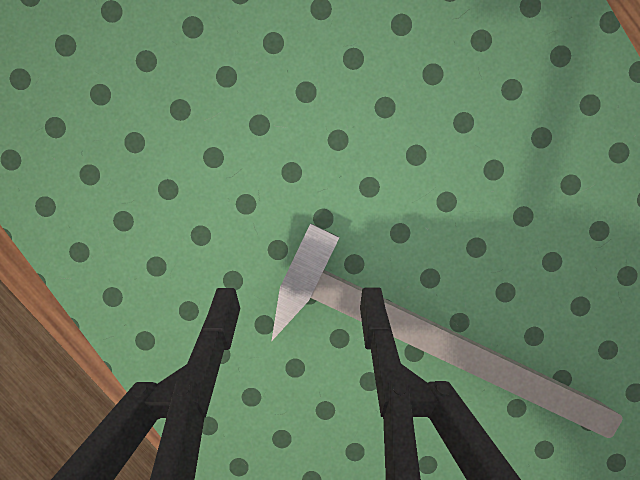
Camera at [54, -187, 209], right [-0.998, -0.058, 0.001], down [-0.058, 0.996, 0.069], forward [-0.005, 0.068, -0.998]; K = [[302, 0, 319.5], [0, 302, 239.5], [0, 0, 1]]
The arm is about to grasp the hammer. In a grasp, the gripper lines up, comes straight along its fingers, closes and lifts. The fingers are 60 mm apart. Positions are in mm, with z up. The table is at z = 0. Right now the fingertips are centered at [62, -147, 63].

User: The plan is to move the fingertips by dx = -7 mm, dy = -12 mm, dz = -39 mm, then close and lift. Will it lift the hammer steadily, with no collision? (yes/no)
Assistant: no

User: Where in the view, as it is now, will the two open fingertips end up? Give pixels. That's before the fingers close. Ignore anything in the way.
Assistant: [268, 262] and [365, 262]

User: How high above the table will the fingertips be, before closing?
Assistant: 24 mm
